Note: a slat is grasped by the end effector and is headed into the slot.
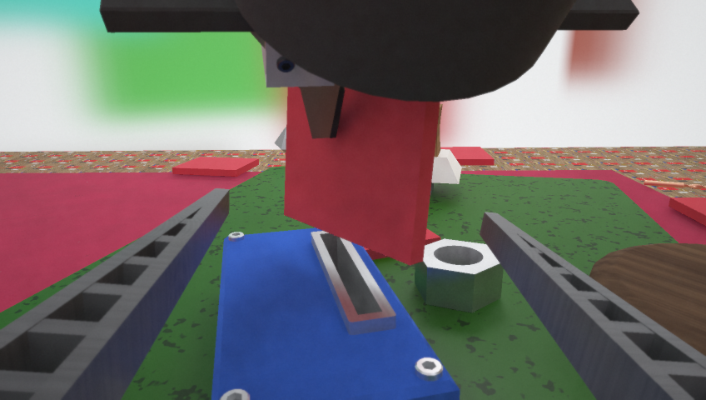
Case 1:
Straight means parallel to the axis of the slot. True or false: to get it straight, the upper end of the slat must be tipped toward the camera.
True
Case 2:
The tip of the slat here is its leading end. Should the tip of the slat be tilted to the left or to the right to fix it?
The tip should be tilted to the right.
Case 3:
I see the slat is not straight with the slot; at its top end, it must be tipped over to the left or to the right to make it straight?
It must be tipped to the left.
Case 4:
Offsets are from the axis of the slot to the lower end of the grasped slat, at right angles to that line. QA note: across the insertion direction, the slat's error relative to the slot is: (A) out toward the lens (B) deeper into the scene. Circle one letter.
B
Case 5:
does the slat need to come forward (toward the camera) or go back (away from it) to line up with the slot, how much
forward, 2.6 mm
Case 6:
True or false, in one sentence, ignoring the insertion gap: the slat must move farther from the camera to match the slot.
False, it must not move farther from the camera.
